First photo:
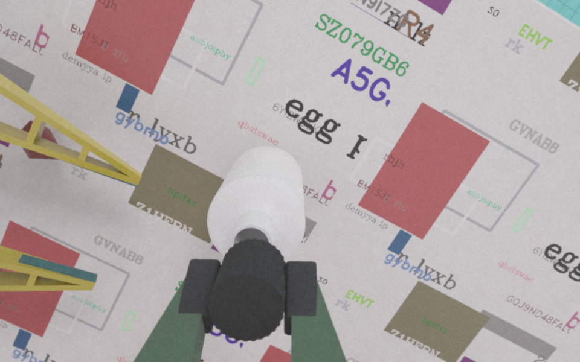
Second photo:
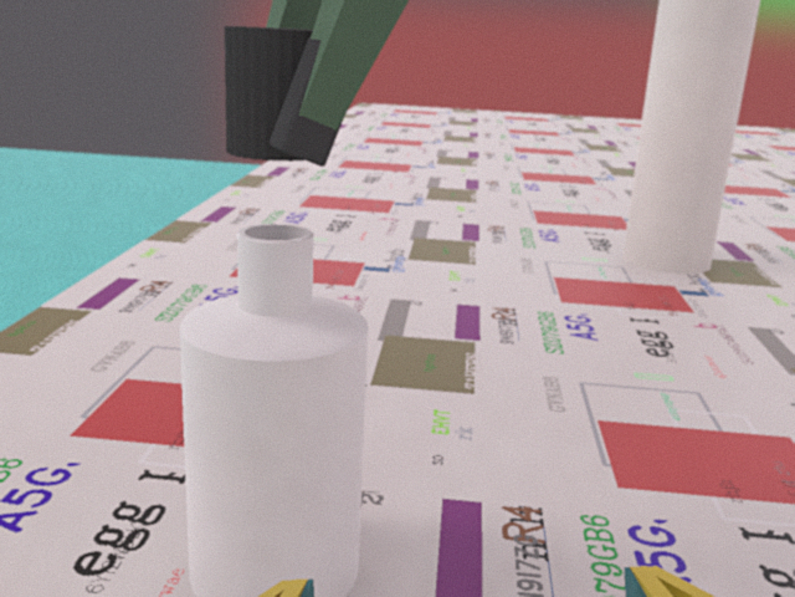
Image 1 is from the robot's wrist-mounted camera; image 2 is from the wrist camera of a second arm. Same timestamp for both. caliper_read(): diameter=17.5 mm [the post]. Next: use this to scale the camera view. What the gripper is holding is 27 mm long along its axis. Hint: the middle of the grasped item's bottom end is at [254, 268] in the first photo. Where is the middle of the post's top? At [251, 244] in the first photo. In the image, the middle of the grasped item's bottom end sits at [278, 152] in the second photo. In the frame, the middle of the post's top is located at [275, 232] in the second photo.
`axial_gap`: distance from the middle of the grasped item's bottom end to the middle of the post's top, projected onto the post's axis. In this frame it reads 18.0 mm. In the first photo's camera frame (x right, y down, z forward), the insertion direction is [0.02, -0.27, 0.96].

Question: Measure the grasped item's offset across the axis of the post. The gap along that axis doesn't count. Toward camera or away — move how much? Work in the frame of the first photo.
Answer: 0.7 mm toward the camera.
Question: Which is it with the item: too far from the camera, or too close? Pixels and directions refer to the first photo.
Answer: Too far from the camera, 0.7 mm.
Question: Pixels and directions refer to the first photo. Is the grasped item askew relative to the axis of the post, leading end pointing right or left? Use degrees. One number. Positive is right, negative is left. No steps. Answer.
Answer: 0
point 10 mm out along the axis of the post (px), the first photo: [248, 255]
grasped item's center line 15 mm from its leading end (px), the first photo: [250, 288]
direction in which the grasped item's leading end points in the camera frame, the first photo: [0.02, -0.27, 0.96]
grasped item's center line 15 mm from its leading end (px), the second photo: [278, 85]
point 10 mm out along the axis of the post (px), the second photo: [275, 189]
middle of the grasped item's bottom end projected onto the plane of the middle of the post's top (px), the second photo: [278, 229]
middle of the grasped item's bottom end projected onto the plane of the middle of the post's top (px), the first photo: [258, 247]
